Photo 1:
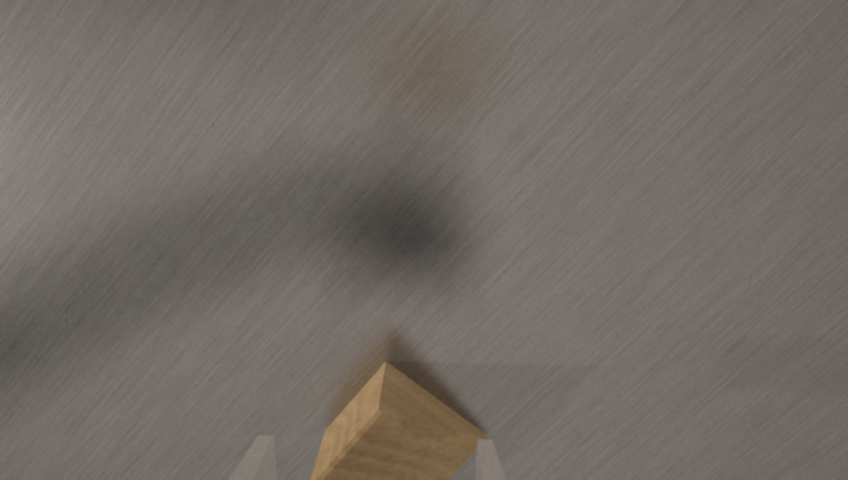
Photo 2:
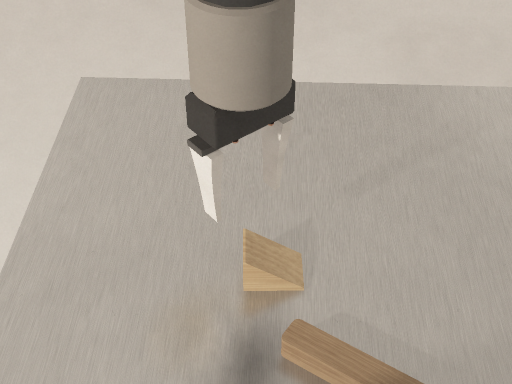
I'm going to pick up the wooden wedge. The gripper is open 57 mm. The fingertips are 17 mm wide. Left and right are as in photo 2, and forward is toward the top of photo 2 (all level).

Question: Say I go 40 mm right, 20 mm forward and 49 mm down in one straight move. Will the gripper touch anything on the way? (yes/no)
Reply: yes
